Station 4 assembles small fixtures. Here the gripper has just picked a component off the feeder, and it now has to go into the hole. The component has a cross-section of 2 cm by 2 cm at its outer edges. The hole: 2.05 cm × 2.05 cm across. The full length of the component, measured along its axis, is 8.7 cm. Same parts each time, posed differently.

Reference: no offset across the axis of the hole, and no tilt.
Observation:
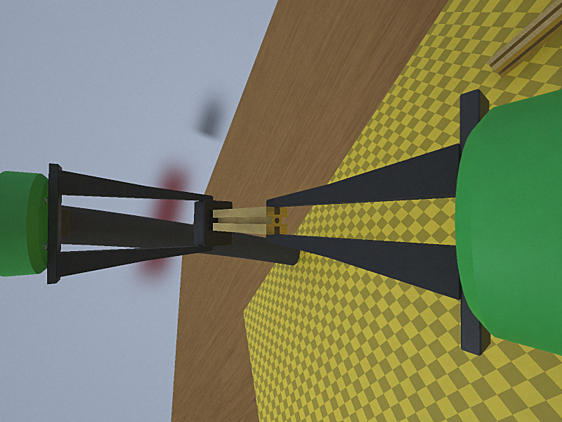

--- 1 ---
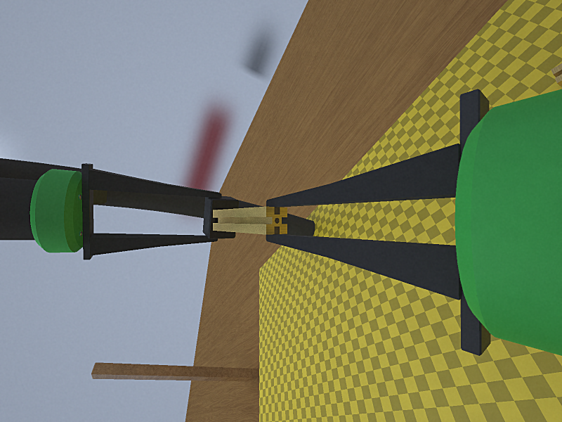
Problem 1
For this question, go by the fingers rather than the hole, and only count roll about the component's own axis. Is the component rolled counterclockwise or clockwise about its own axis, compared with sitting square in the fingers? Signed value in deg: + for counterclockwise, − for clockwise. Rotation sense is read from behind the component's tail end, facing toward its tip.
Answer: 0
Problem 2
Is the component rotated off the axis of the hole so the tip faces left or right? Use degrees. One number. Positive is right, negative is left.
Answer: -10
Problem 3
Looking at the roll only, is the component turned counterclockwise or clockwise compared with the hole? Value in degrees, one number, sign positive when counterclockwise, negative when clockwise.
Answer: -1
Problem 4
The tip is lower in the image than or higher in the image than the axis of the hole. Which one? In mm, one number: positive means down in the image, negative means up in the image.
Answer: -6.0
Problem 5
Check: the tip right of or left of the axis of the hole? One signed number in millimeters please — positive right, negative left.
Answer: -12.8
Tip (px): (222, 220)
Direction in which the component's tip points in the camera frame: [-0.63, 0.01, 0.78]
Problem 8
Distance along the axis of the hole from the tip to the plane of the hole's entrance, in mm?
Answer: Hard to tell from this far: roughly 15 to 46 mm. A closer look would settle it.

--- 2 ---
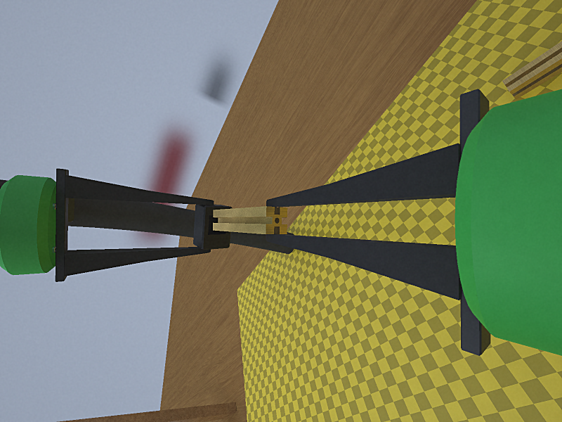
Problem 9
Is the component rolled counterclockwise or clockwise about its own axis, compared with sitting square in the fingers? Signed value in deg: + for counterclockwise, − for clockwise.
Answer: -1
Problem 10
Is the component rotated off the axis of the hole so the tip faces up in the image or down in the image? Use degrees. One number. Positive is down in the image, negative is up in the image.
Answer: +7
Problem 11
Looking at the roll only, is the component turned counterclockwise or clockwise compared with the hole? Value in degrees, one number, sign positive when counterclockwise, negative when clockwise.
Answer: -1
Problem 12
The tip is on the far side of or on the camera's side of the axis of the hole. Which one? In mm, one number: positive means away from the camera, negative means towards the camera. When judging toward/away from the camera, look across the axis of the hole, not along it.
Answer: -6.2
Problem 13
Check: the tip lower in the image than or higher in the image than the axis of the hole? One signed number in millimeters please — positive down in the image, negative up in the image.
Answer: -6.0
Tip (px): (222, 220)
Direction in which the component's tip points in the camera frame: [-0.63, 0.01, 0.78]
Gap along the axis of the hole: 18.2 mm

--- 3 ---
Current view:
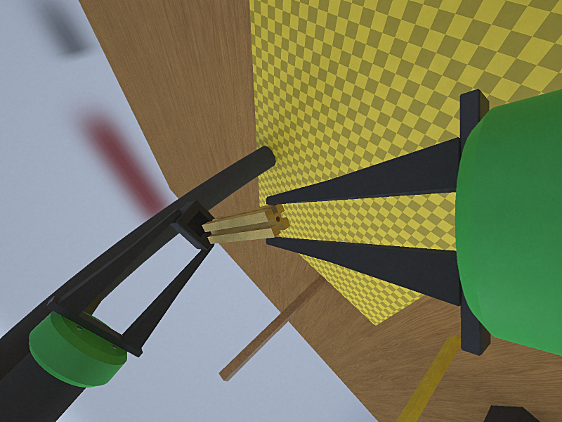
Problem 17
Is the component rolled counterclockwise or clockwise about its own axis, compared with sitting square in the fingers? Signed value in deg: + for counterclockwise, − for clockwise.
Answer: +24
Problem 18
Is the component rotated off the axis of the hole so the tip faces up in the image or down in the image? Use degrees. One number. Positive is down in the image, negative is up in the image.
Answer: +5
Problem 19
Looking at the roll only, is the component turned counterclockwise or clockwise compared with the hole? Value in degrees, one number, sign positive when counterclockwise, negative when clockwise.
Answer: -22
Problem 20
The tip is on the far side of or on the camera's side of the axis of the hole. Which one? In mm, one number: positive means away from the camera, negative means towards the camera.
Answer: +0.7
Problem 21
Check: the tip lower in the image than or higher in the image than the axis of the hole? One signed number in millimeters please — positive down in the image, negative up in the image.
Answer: +6.6
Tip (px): (214, 230)
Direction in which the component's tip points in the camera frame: [-0.71, 0.13, 0.69]
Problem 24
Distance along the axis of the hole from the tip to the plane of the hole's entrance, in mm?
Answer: Hard to tell from this far: roughly 14 to 43 mm. A closer look would settle it.

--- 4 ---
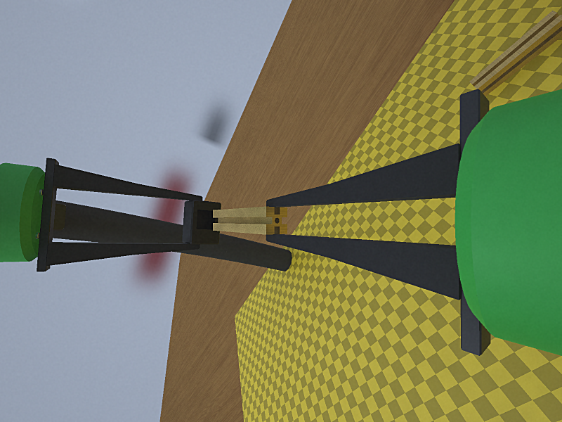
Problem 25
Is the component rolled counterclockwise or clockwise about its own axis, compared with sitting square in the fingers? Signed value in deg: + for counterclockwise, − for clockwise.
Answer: 0
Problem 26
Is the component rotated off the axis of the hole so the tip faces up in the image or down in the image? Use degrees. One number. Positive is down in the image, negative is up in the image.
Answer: 0
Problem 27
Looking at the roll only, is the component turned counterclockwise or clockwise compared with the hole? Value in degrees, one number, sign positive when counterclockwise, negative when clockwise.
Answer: +3
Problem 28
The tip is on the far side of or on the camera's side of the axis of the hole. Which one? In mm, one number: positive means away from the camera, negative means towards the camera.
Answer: +5.0
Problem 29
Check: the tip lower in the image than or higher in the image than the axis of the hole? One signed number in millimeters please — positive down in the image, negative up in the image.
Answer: +0.5
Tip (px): (222, 220)
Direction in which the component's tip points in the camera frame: [-0.63, 0.01, 0.78]
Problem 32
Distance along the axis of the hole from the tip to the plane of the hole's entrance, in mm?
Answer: Hard to tell from this far: roughly 10 to 39 mm. A closer look would settle it.

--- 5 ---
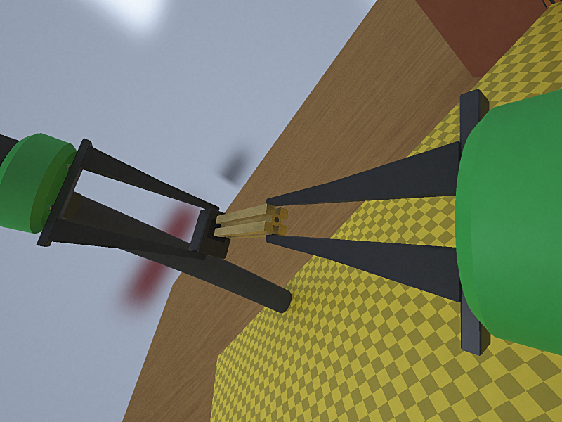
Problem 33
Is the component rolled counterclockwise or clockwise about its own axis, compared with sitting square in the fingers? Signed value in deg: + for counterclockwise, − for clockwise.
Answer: -11
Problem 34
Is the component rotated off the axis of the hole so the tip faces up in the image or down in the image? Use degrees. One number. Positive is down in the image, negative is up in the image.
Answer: +3
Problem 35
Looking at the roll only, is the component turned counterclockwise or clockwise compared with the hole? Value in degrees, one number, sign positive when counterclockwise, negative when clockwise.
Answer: +6
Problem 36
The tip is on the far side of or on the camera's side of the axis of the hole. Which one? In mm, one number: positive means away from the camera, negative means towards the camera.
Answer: +1.0
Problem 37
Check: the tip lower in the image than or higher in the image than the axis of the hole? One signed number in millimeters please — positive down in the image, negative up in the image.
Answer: -3.1
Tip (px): (224, 227)
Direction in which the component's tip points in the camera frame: [-0.60, 0.10, 0.79]
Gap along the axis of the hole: 12.3 mm

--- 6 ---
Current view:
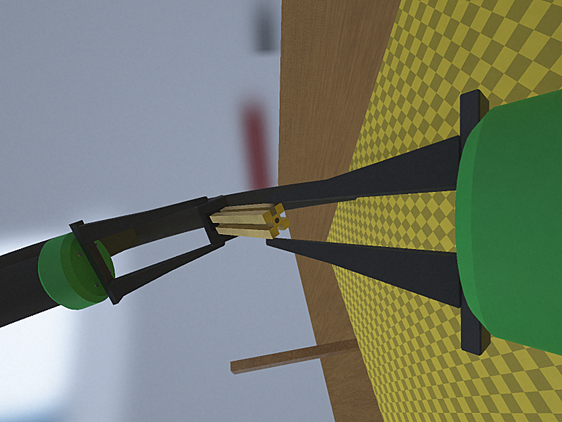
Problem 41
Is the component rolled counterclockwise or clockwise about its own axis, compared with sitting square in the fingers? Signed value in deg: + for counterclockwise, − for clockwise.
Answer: +29
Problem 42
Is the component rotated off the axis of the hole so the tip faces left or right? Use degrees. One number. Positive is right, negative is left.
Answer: -21
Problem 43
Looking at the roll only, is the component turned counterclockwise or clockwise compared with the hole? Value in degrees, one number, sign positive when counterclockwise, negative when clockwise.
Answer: +6
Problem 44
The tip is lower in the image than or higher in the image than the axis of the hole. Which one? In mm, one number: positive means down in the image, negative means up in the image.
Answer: -1.2
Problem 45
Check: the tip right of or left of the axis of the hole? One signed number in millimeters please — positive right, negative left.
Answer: +3.2
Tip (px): (222, 220)
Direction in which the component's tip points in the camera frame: [-0.63, 0.01, 0.78]
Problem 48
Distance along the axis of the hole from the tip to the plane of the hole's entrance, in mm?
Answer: Hard to tell when looking along the axis: roughly 0 to 27 mm. A look from the side would settle it.

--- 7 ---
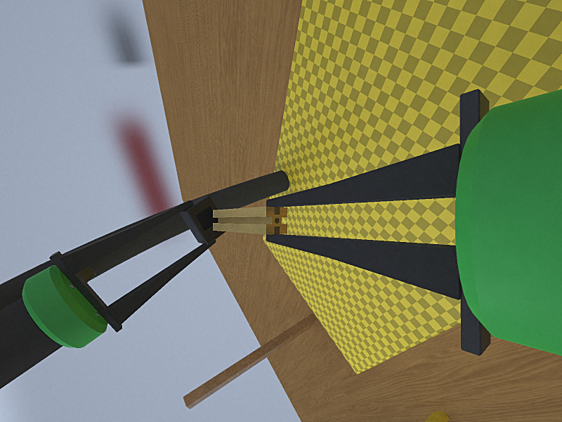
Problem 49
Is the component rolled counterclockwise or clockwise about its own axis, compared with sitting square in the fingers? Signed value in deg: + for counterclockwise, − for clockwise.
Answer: 0
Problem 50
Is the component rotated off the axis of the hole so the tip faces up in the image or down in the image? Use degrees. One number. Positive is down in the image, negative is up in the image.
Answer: +1
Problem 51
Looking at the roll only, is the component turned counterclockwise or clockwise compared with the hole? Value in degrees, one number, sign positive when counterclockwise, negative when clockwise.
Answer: -33
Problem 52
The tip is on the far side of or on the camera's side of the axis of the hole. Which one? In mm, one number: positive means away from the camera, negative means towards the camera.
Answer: -2.7
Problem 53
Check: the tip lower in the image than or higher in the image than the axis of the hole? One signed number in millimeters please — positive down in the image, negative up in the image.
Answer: +1.8
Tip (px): (222, 220)
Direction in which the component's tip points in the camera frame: [-0.63, 0.01, 0.78]
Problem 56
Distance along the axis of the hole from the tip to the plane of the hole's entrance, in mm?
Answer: Hard to tell from this far: roughly 22 to 53 mm. A closer look would settle it.
